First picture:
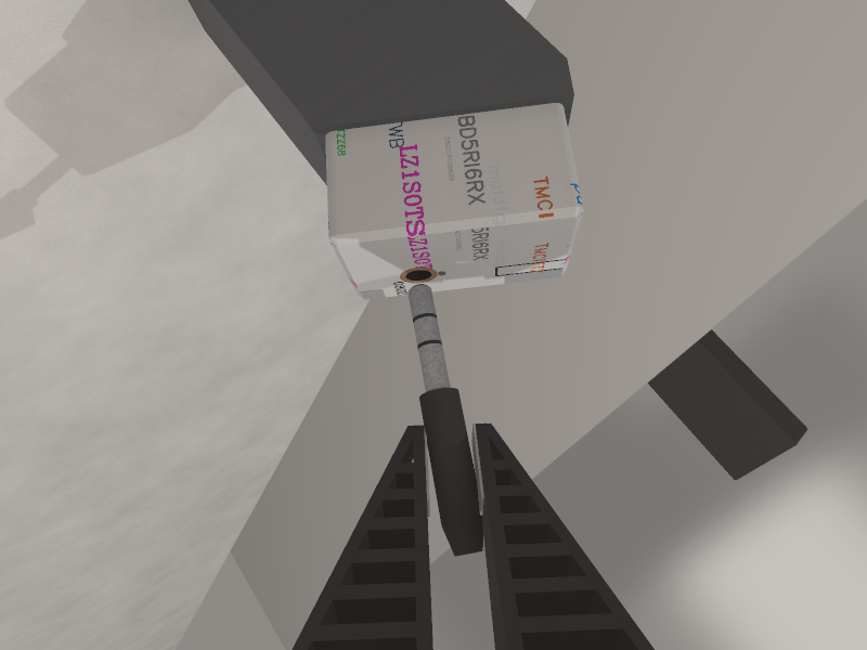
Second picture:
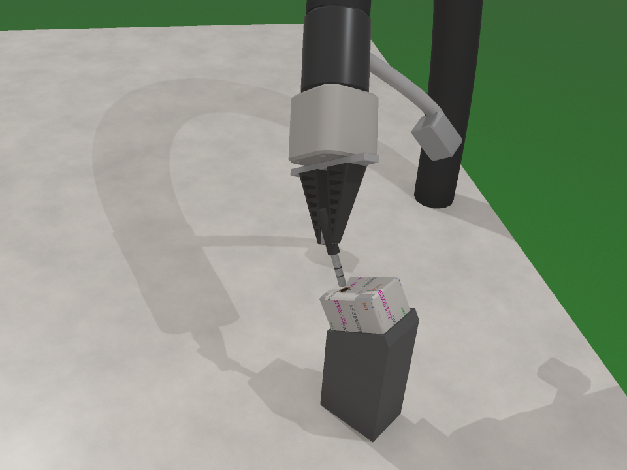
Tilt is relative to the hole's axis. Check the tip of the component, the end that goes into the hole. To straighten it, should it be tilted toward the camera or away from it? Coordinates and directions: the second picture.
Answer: Toward the camera
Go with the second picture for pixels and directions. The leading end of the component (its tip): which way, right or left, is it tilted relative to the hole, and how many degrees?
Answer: Left, 5°
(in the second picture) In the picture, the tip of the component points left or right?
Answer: left
